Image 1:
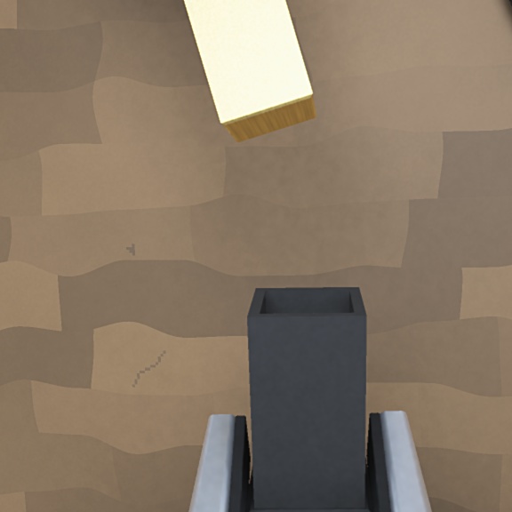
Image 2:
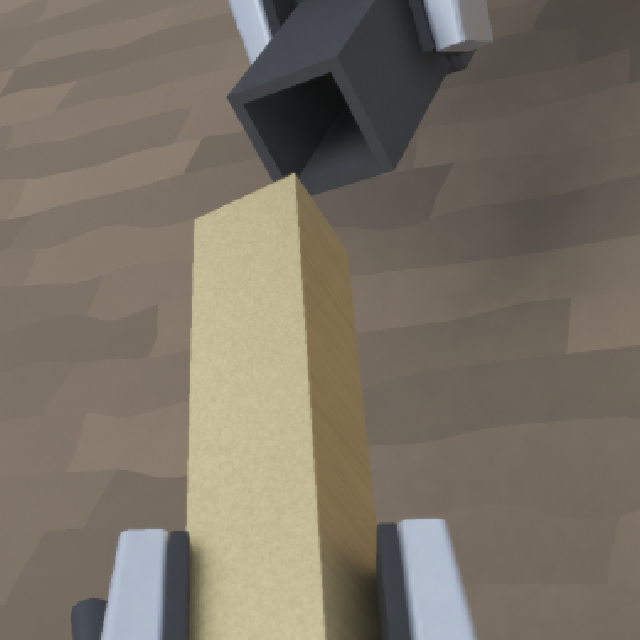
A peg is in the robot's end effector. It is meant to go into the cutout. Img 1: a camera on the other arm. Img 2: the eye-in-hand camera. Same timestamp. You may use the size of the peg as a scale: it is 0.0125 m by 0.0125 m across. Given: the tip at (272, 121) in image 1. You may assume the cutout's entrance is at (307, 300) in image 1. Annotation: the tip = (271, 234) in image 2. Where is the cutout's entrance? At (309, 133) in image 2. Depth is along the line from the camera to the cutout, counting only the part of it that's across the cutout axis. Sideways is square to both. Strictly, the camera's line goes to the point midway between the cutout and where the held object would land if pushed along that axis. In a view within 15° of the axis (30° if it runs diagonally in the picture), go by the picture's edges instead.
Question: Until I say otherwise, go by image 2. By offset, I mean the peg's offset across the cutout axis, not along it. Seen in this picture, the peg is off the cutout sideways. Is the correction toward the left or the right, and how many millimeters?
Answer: Toward the left, 3 mm

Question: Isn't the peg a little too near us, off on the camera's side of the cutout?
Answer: Yes

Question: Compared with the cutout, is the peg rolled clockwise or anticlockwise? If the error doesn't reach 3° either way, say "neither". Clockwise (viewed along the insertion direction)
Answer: neither

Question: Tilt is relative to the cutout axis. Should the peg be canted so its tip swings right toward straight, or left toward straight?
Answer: Right

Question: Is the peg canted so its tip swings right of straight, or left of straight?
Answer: Left
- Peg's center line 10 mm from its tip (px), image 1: (251, 51)
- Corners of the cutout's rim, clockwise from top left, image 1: (265, 290), (349, 289), (354, 312), (259, 313)
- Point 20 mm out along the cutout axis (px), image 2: (255, 215)
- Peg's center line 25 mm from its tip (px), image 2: (278, 394)
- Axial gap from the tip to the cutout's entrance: 26 mm
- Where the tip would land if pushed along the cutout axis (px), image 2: (340, 124)
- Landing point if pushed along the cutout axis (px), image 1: (277, 301)
